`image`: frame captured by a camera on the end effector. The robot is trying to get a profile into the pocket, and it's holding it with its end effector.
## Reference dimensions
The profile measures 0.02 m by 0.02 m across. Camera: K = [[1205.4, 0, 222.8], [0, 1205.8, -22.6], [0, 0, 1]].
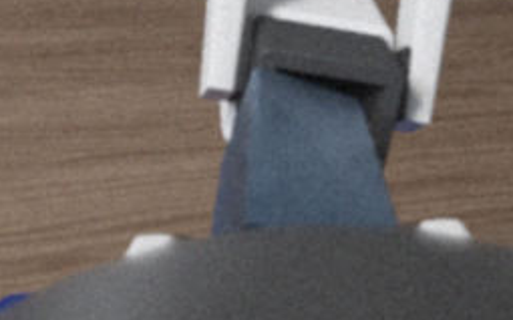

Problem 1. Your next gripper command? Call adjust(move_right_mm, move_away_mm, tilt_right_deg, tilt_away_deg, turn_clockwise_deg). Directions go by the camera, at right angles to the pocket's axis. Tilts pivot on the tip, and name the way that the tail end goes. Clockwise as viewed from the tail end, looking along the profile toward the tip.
adjust(5.4, 4.3, 2, 8, -8)
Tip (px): (290, 136)
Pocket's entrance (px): (319, 128)
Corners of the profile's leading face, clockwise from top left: (254, 64), (364, 101), (326, 207), (218, 170)
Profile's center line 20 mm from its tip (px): (292, 169)
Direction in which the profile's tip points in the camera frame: [0.04, -0.13, 0.99]
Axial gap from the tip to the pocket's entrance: 0.010 m
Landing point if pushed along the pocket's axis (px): (285, 114)
